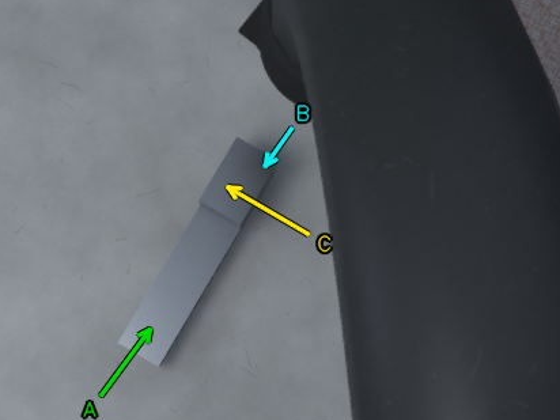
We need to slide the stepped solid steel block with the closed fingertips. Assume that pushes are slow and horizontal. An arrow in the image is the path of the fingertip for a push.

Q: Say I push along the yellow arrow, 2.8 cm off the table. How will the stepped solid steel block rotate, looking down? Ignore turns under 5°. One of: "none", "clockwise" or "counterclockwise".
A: counterclockwise
